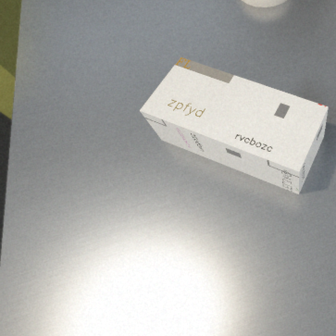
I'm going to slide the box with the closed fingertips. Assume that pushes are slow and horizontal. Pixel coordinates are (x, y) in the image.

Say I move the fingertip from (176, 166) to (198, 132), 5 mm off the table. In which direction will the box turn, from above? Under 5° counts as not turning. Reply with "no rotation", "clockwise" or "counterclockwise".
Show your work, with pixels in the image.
In the image, it goes mostly up.
The center of mass is at (238, 124). Projected to the push's height, it's at (242, 135).
The push's line passes left of the center of mass.
Pushing up, left of the center of mass, turns it clockwise.
Answer: clockwise
